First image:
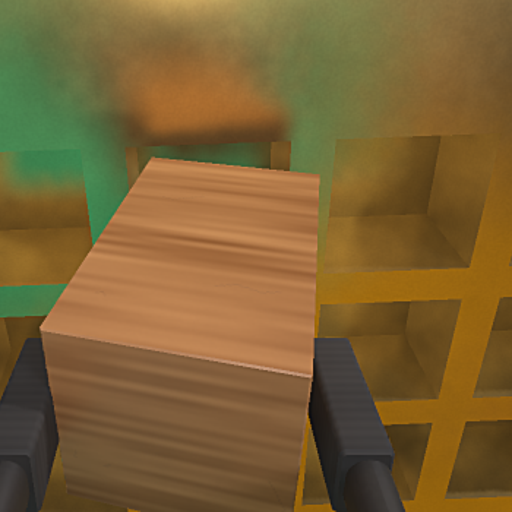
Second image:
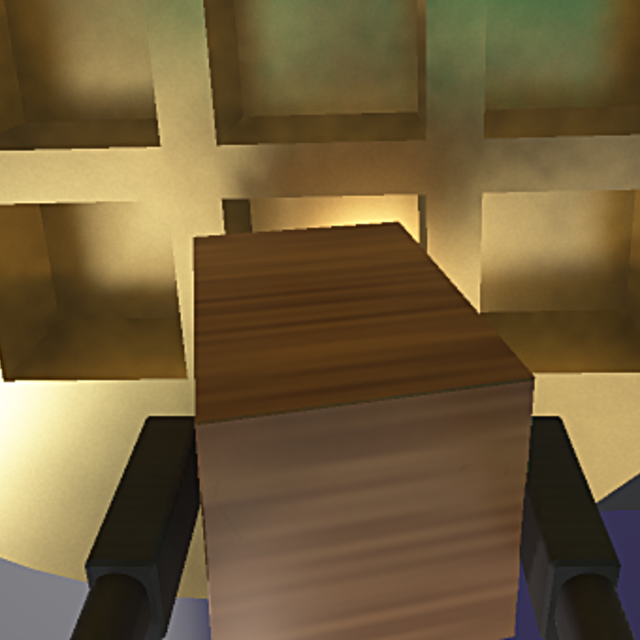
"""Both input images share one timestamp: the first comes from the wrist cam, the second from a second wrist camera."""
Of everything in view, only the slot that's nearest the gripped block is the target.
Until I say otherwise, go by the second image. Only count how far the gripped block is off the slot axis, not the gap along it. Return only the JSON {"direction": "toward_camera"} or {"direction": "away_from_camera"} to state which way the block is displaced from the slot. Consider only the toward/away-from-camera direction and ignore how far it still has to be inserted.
{"direction": "away_from_camera"}
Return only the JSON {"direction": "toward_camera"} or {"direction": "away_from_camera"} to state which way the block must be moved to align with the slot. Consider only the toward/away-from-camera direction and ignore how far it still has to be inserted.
{"direction": "toward_camera"}
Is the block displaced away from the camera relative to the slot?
Yes
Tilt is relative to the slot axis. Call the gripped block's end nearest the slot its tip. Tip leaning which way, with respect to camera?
Away from the camera.
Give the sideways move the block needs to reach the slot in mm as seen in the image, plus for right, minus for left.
+4.3 mm
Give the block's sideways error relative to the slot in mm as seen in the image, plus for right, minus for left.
-4.3 mm
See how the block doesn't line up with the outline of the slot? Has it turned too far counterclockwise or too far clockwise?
clockwise
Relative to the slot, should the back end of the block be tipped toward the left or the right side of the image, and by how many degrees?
Toward the left side, 13.8 degrees
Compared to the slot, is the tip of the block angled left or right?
Left.
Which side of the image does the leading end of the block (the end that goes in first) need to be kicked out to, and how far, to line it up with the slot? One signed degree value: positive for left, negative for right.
-13.8°
